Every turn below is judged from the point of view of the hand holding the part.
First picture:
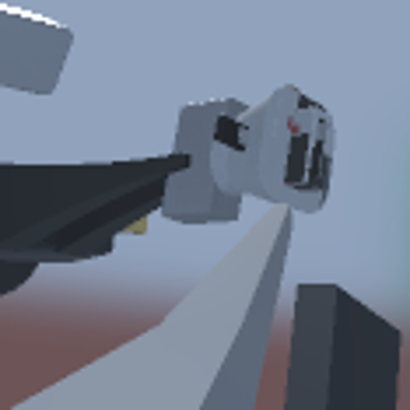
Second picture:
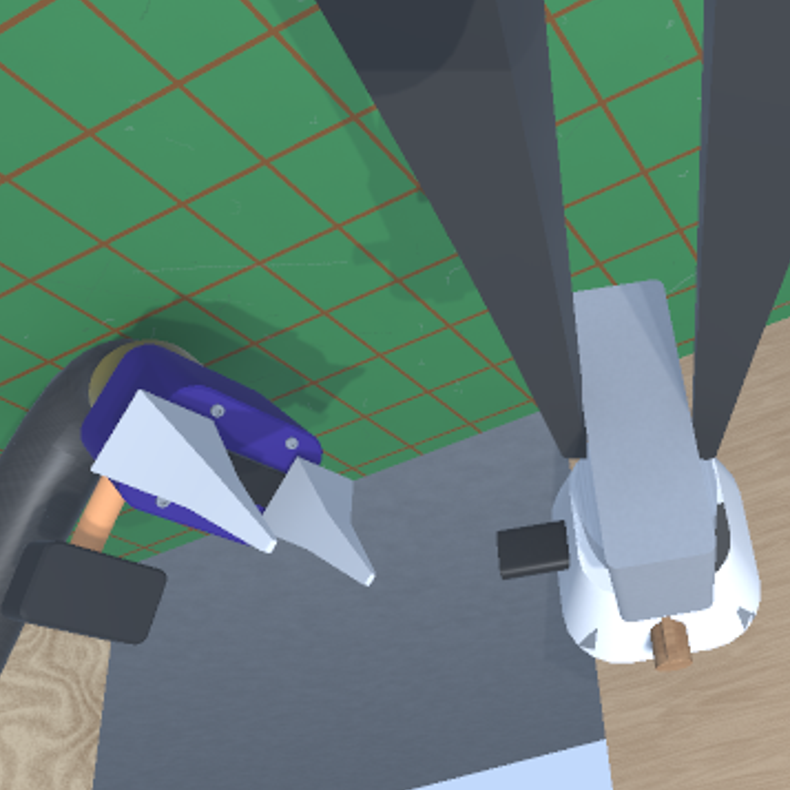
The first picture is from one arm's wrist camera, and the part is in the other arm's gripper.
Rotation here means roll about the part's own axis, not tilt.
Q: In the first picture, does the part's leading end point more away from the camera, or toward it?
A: toward

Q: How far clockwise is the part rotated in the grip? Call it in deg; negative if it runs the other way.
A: -9.9
